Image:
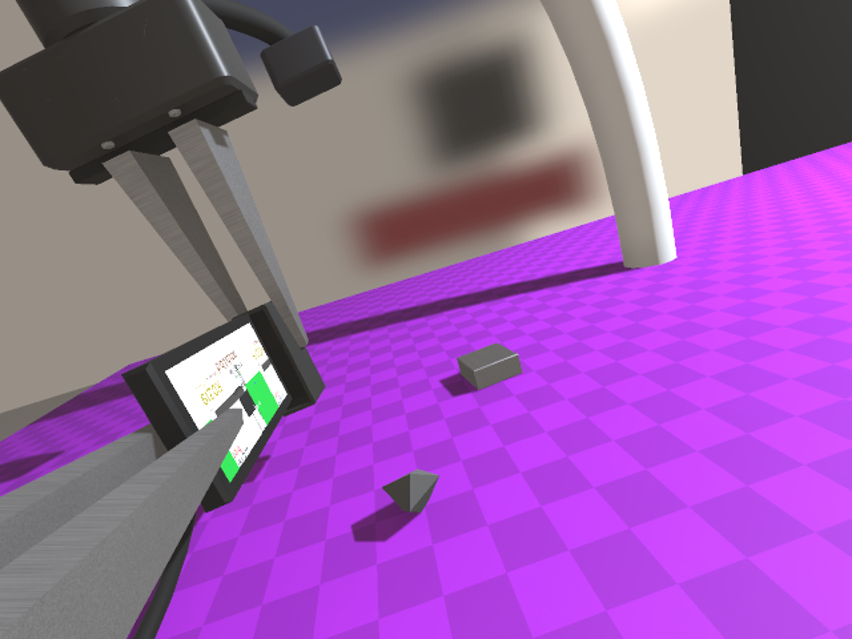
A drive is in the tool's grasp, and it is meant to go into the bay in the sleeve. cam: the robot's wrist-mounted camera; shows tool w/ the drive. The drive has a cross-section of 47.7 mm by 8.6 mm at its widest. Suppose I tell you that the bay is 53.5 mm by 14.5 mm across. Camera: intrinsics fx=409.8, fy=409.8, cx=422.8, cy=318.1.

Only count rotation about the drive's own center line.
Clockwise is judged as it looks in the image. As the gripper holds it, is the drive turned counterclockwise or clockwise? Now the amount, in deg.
23 degrees counterclockwise
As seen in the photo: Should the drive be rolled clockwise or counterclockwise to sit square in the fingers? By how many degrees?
23 degrees clockwise
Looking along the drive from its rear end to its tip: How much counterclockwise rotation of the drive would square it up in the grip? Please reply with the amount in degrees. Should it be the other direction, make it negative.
-23
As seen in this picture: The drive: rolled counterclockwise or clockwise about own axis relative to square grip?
counterclockwise
